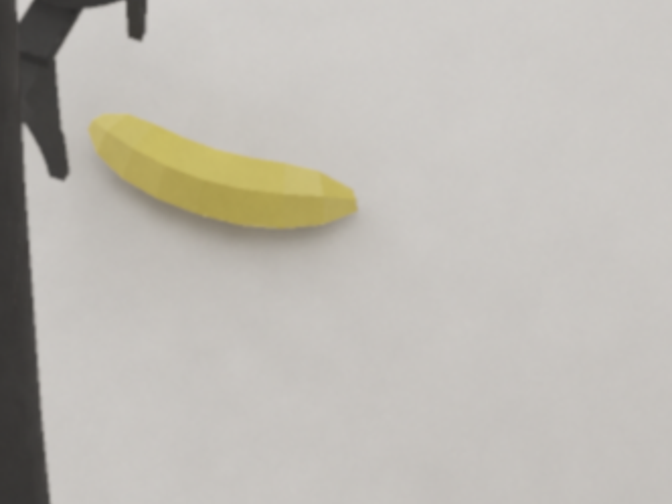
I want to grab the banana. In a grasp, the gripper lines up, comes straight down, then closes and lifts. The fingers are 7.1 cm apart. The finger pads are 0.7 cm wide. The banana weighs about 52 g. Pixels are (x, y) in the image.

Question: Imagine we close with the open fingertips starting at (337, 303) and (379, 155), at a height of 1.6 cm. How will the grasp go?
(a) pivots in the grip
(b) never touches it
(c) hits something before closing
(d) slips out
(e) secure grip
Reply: b
